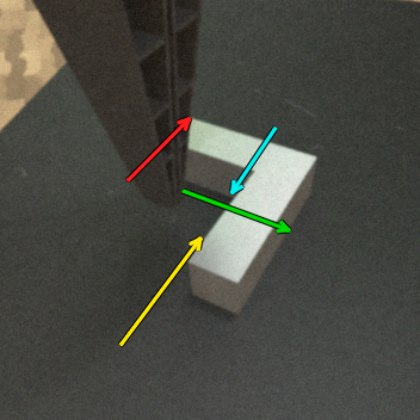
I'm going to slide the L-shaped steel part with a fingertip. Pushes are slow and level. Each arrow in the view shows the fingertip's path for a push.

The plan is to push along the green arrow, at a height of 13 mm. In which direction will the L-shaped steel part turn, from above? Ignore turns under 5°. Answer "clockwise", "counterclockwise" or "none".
counterclockwise
